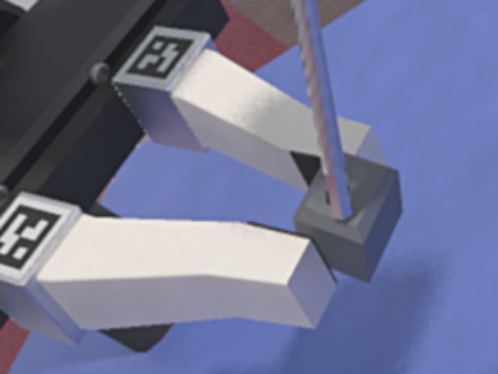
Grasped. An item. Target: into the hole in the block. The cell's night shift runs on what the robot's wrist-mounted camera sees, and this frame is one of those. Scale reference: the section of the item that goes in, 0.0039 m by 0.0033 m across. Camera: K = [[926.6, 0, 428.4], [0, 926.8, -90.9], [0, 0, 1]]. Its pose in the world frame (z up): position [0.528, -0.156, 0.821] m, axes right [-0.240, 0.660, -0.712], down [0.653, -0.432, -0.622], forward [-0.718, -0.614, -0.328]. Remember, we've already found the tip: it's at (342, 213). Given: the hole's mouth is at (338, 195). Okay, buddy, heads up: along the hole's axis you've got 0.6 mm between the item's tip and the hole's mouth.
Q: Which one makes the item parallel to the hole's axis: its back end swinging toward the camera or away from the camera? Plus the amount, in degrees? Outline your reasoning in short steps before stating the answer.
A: If it were straight, the item would be seen about 31° from end-on
It's seen about 48° from end-on
Its back end leans 48 - 31 = 17° away from the camera, so its tip points toward the camera
Final answer: Toward, 17 deg

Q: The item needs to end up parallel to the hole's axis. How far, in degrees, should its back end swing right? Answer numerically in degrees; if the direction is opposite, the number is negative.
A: 0

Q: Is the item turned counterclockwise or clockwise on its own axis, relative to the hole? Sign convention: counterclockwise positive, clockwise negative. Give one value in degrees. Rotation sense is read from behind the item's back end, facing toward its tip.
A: 0

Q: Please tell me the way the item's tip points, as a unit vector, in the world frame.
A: [0.26, -0.58, -0.77]

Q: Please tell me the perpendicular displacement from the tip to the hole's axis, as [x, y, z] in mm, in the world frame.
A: [-3.4, -1.4, 1.4]

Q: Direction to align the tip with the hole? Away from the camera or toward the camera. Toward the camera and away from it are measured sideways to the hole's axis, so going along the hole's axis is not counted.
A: Away

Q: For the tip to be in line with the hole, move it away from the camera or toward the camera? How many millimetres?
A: Away, 3.9 mm
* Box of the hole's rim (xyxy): [326, 184, 350, 207]
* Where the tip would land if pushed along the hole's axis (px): (343, 215)
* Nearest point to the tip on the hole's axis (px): (337, 193)
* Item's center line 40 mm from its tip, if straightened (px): (316, 67)
